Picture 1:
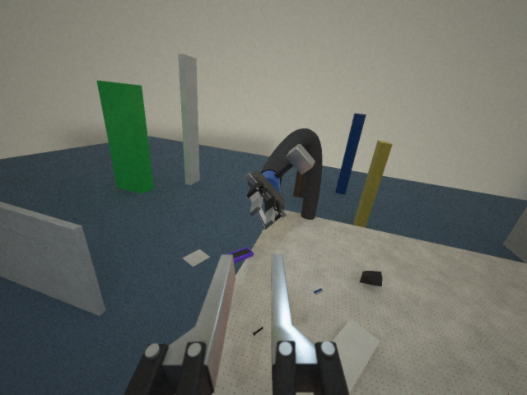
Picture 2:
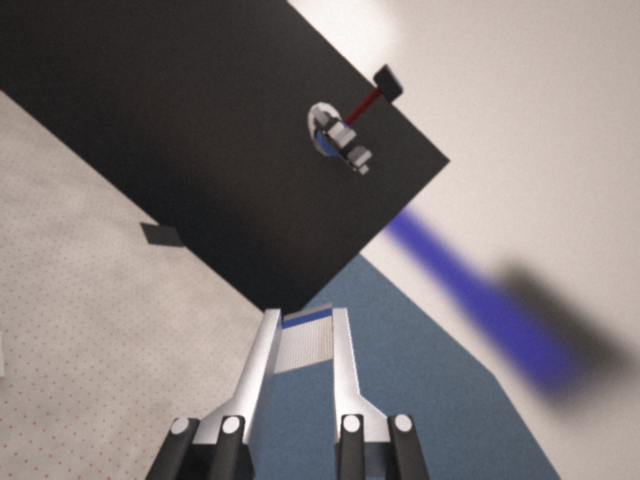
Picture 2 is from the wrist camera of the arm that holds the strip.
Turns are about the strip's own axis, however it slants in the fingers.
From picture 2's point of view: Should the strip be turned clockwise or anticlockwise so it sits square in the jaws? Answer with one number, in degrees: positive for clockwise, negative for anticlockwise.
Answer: 18
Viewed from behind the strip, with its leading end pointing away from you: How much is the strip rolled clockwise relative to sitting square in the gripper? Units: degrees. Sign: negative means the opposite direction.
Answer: -18
